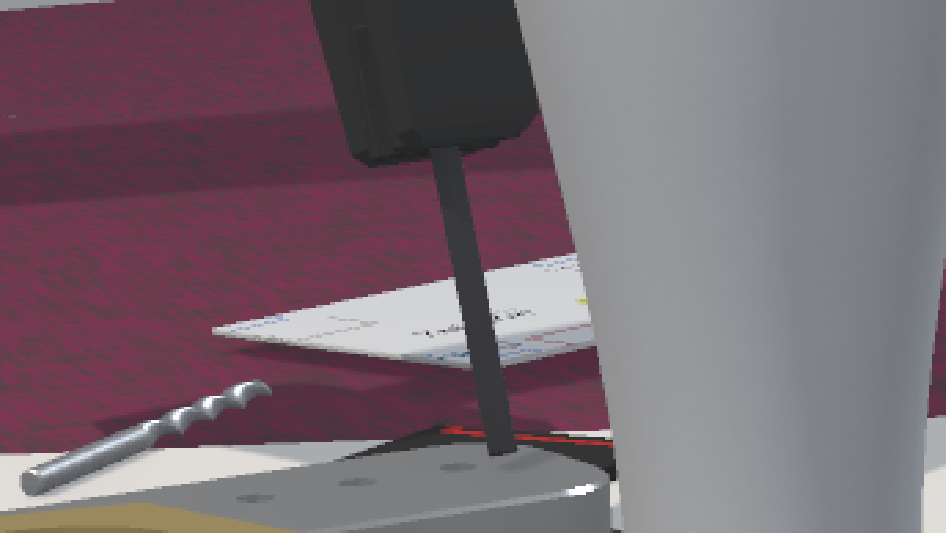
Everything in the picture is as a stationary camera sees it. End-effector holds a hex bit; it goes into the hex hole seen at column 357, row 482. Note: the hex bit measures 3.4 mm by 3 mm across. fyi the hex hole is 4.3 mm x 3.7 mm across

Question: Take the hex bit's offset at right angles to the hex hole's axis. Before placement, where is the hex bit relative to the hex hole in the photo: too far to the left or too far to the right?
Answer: It's too far to the right.
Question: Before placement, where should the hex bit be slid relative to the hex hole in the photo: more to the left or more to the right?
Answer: It should be slid more to the left.
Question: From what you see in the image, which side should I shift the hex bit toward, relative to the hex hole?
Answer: The left
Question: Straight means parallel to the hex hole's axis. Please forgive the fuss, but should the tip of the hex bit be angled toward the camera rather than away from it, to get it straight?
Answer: No
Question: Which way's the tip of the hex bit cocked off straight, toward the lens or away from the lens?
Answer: Toward
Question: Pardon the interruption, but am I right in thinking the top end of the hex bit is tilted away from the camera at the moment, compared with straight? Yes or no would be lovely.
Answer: Yes
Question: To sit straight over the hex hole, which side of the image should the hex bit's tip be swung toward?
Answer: Left
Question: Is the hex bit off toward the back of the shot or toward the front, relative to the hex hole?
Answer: Toward the back
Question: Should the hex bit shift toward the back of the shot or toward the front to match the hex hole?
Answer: Toward the front
